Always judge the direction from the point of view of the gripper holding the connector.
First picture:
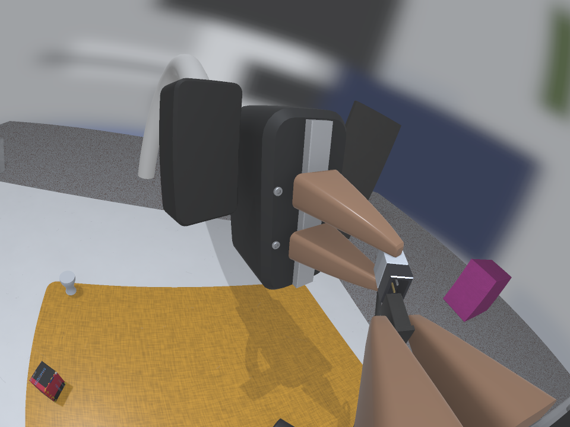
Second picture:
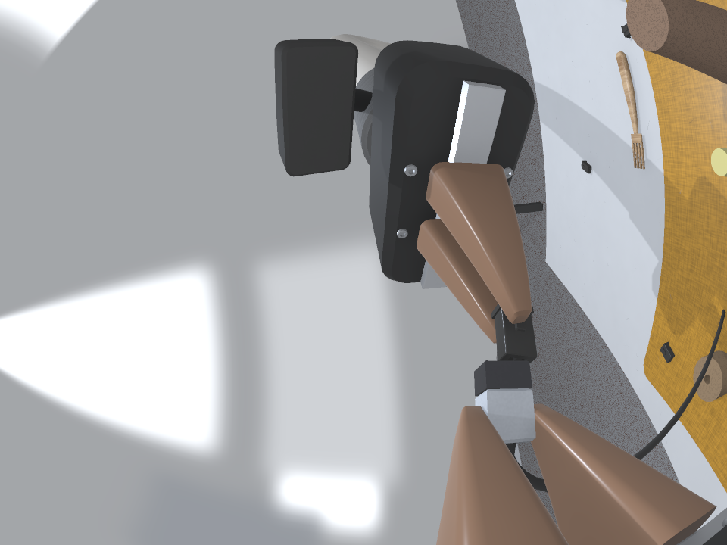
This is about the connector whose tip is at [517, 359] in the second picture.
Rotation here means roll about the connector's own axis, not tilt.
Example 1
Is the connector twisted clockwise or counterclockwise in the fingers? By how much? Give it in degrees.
Counterclockwise, 3 degrees
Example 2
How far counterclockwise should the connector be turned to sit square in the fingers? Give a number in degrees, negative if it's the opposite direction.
-3
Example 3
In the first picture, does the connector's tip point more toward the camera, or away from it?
Away
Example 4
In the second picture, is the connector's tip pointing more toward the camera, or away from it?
Toward
